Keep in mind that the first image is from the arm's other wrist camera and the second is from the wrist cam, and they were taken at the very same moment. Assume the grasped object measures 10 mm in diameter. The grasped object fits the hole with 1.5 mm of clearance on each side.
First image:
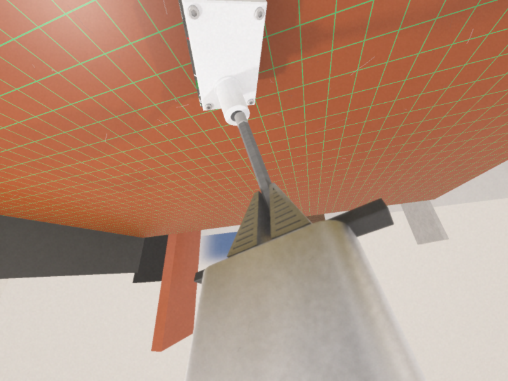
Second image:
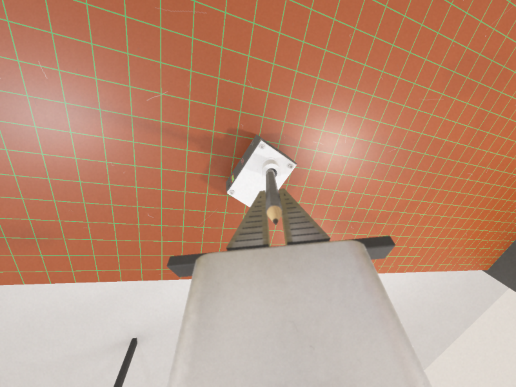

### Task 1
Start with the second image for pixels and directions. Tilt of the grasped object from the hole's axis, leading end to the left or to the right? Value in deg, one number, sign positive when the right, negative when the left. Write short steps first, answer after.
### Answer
Leading end at (270, 173)
50 mm back along its center line: (271, 185)
If it were straight, that would be at (271, 185)
The difference has a component of 0.0 px to the left
At about 1.14 px/mm, that's 0.0 / 1.14 = 0.0 mm
Its back end leans asin(0.0 / 50) = 0° that way
Answer: 0
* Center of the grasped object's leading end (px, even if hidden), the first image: (239, 115)
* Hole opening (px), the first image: (237, 116)
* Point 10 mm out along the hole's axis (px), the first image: (240, 124)
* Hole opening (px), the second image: (271, 173)
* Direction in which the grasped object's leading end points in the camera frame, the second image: [0.00, -0.29, 0.96]
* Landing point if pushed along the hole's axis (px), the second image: (270, 173)
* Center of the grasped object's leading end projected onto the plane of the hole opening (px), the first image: (239, 115)
